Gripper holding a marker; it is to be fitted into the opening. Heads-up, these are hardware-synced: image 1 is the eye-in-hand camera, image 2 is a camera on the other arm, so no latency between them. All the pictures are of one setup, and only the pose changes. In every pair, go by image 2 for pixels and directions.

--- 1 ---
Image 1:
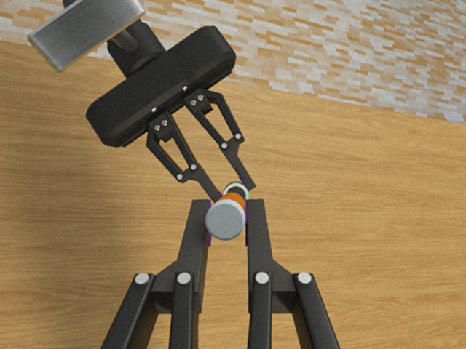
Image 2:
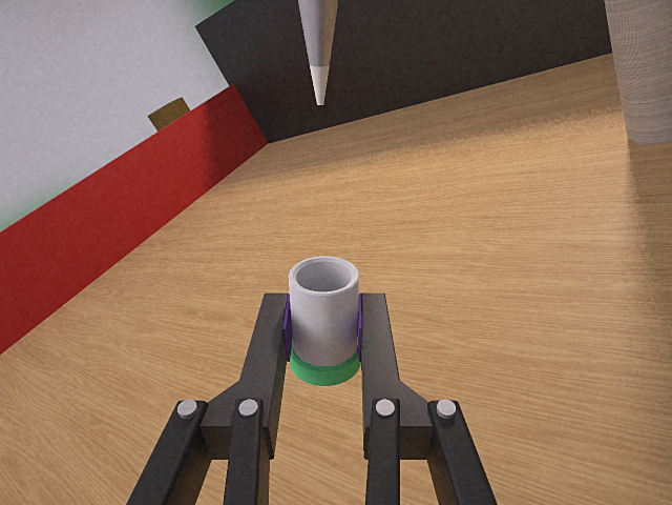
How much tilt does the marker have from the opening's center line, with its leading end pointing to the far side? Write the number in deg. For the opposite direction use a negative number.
0
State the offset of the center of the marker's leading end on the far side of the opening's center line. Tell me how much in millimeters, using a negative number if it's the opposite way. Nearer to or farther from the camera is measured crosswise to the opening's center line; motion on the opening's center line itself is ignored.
0.0
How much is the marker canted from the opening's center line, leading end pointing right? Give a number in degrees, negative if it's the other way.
0
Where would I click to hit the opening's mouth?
(323, 273)

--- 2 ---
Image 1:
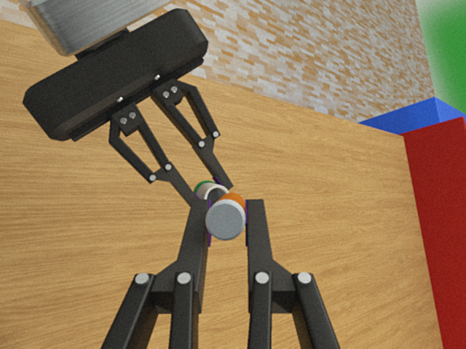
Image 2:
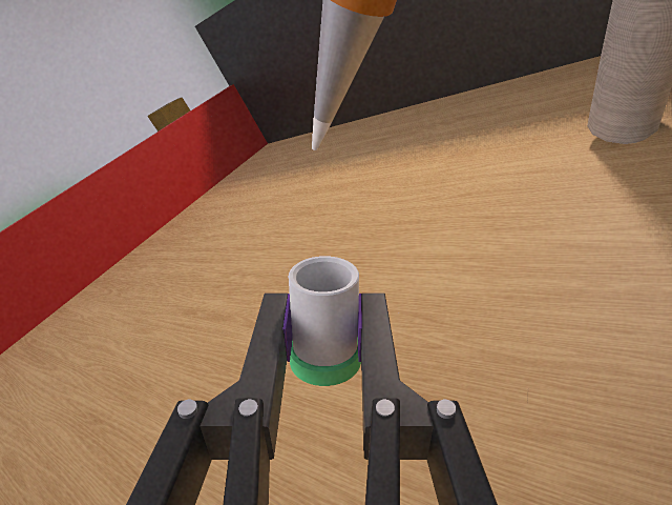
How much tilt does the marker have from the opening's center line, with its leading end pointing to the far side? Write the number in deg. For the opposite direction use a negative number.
16
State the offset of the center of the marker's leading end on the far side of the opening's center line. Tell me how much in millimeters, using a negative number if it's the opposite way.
-2.3
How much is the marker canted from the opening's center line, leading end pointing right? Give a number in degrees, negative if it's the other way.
-15
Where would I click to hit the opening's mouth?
(323, 273)

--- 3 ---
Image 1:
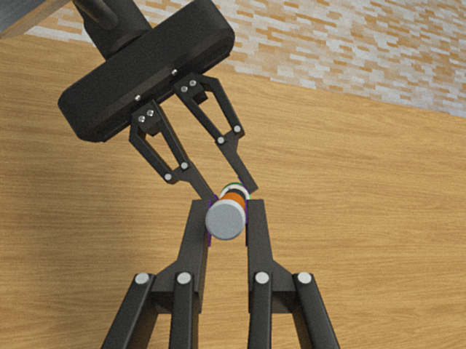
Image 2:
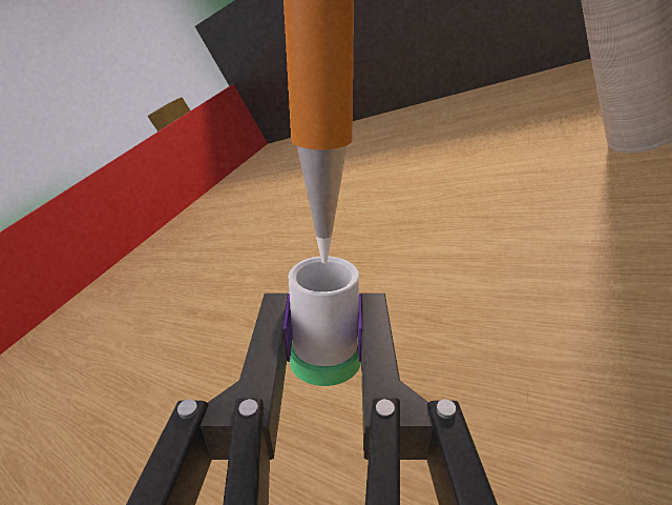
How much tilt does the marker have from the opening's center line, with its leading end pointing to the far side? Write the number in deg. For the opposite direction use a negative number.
0
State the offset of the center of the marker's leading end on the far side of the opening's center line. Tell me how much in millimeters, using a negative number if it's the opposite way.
-0.1
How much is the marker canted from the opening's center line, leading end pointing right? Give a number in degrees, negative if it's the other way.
0
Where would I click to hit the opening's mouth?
(323, 273)
